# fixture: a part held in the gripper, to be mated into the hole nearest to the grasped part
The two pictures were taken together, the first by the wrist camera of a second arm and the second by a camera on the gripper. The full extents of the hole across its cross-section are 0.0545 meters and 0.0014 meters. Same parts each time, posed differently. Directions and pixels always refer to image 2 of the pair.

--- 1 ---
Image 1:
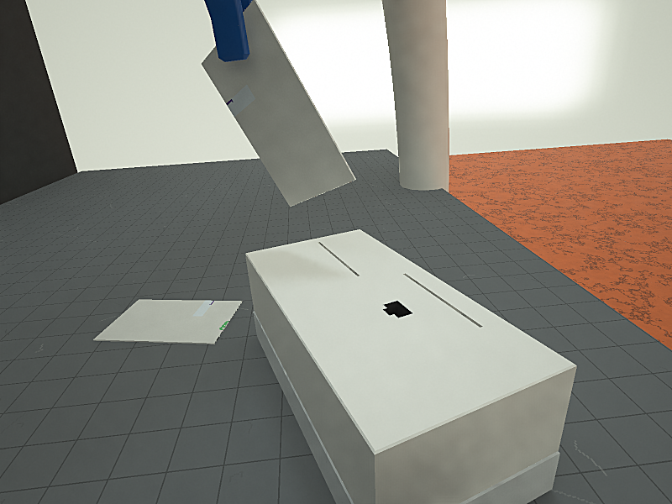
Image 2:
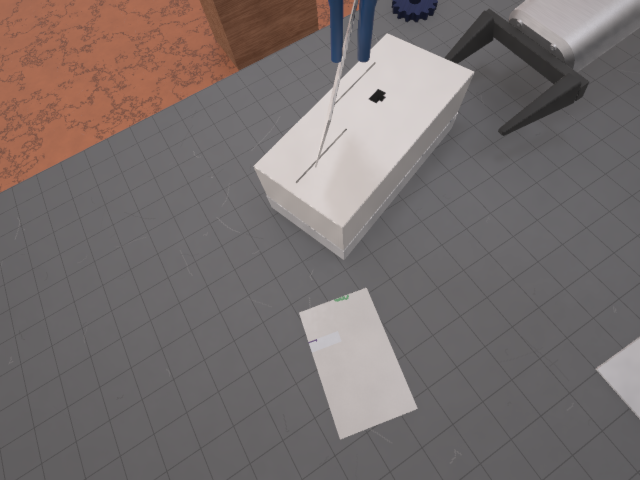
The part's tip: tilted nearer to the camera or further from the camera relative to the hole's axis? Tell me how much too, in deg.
further, 27°
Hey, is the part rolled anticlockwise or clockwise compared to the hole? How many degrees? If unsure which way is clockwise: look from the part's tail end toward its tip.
anticlockwise, 26°
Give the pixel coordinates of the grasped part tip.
(326, 120)
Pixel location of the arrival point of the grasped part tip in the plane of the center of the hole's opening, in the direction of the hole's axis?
(330, 160)

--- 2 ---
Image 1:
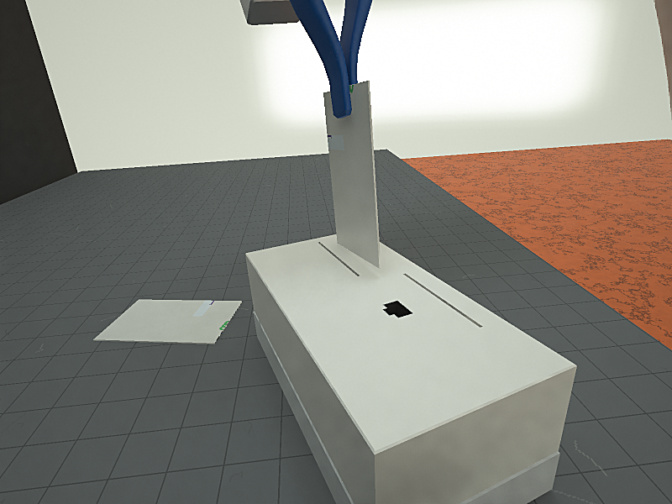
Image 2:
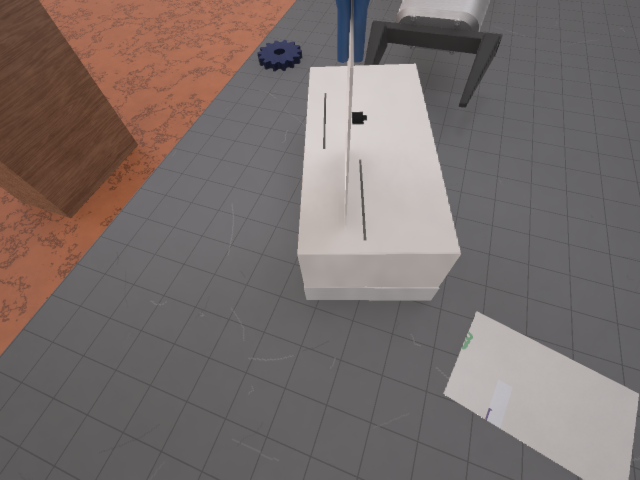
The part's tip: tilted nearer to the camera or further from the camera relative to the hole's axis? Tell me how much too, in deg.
further, 5°
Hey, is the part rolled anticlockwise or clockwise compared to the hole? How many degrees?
clockwise, 1°
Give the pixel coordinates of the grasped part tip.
(345, 182)
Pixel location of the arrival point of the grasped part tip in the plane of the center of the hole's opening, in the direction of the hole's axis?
(345, 185)

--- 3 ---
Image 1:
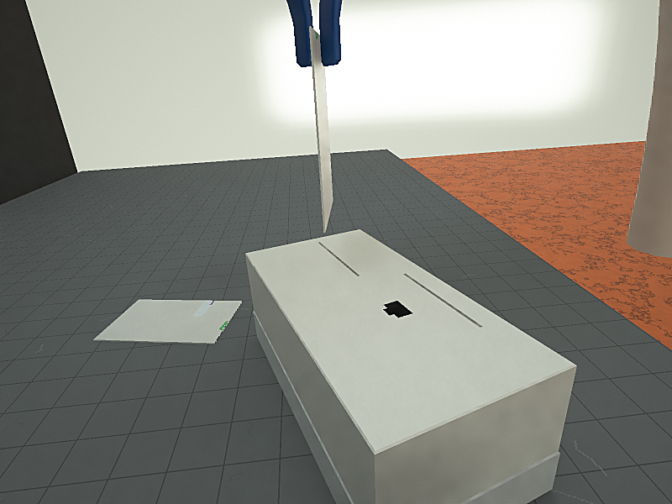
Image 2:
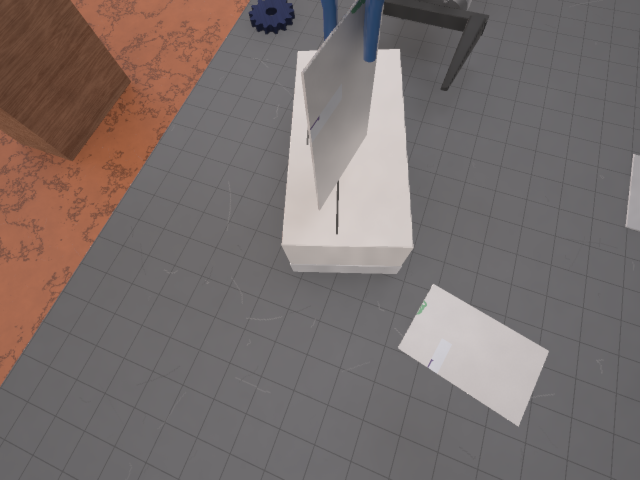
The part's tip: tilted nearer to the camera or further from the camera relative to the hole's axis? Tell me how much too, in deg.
0°
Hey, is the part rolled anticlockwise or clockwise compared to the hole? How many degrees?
clockwise, 28°
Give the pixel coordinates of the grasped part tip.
(343, 171)
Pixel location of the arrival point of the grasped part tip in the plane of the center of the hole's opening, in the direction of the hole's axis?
(342, 193)

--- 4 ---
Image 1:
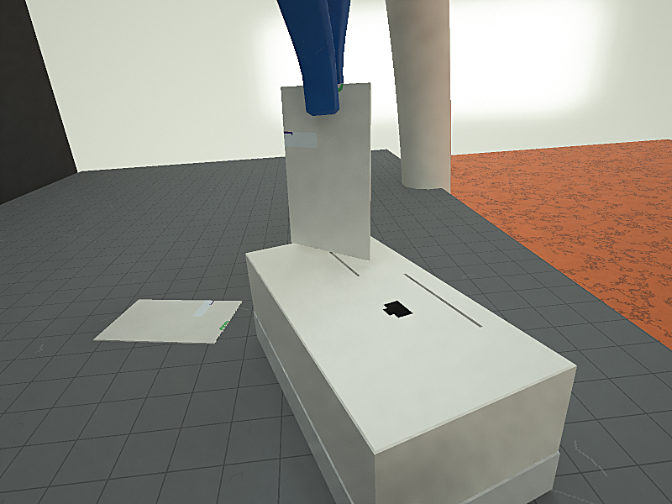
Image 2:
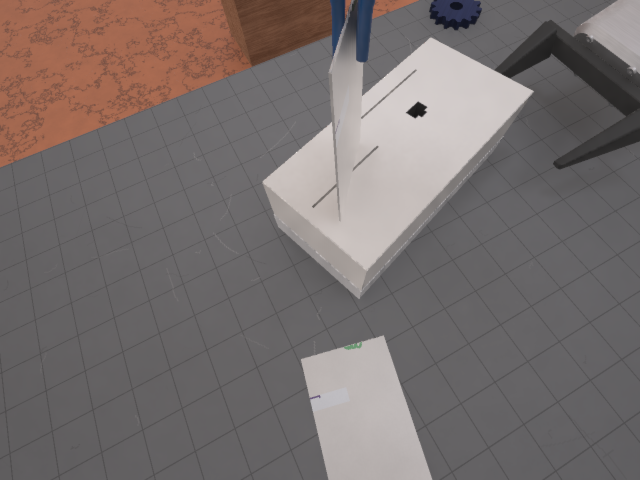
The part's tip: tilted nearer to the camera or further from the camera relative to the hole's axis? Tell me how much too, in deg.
nearer, 1°
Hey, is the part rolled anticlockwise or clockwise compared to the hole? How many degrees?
anticlockwise, 30°
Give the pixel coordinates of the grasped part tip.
(350, 177)
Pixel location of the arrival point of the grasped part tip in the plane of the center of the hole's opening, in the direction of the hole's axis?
(349, 181)

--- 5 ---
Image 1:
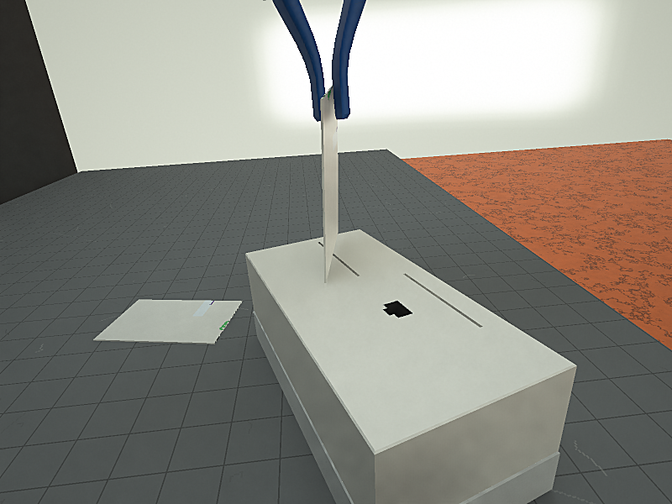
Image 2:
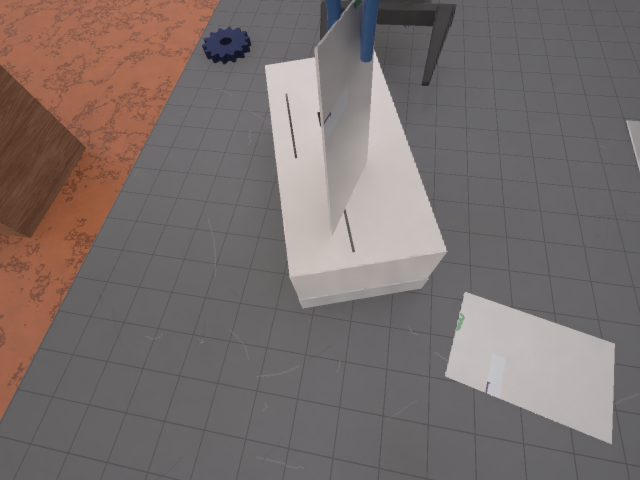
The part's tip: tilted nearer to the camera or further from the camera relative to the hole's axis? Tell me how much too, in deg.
nearer, 8°
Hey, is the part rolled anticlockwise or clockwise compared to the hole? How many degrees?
clockwise, 31°
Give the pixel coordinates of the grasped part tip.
(350, 195)
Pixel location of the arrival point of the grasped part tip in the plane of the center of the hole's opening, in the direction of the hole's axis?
(350, 199)
